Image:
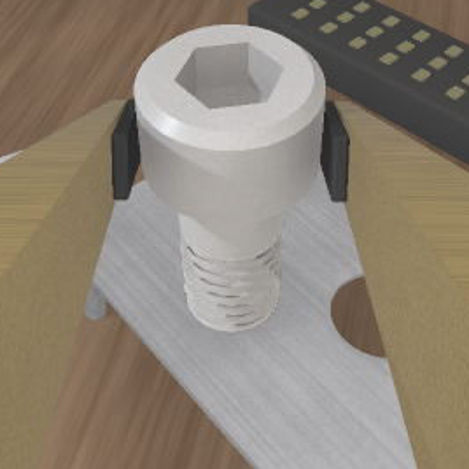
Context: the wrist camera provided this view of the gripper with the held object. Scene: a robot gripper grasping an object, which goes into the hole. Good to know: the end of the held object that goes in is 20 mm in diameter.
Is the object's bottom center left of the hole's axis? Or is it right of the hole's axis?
left

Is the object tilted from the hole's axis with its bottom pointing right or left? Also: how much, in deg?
0.5 degrees right

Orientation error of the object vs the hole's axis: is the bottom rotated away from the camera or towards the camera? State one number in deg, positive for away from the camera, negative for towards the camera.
2.6
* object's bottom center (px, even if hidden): x=232, y=294
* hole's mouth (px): x=383, y=309
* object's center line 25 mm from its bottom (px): x=231, y=212
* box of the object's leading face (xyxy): [188, 258, 276, 332]
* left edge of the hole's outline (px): x=330, y=303
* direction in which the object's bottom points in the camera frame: [0.01, 0.76, 0.65]
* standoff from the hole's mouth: 1.3 mm
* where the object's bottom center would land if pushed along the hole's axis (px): x=232, y=297
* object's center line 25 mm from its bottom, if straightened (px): x=233, y=208
